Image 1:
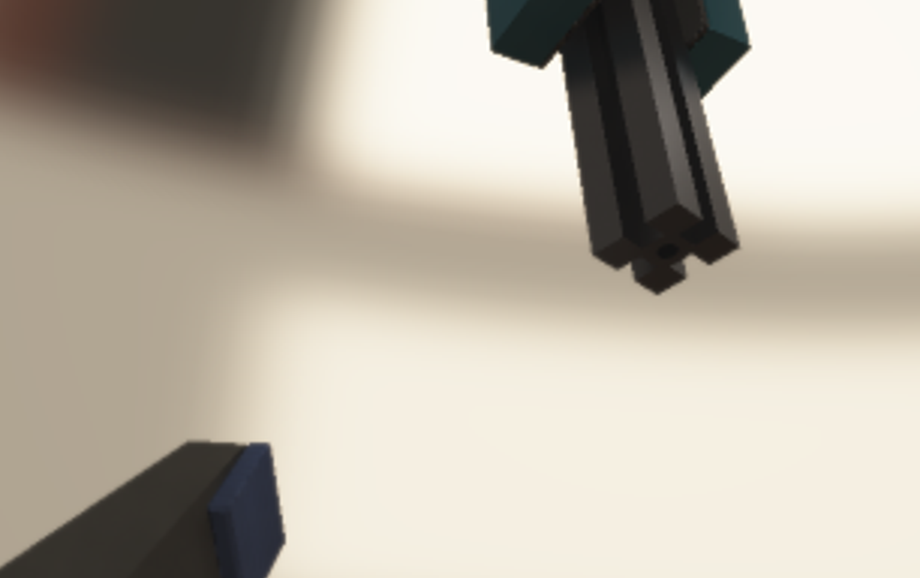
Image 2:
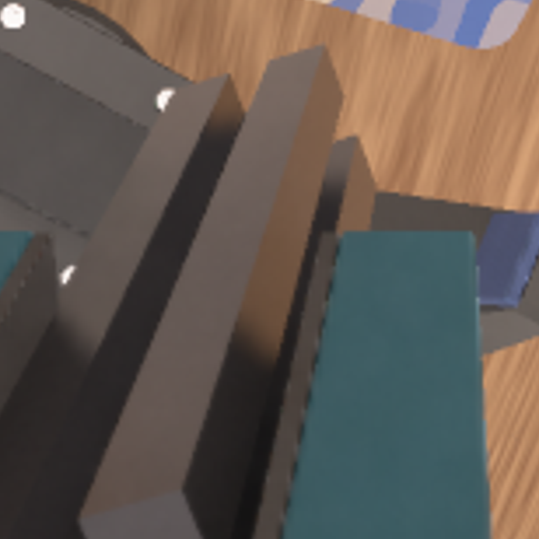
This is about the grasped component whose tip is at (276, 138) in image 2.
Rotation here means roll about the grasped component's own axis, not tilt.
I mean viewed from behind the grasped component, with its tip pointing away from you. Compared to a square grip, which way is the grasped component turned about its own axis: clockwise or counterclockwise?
counterclockwise
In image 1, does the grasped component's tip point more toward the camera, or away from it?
toward
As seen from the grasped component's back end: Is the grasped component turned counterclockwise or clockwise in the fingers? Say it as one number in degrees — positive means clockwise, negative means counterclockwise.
-18
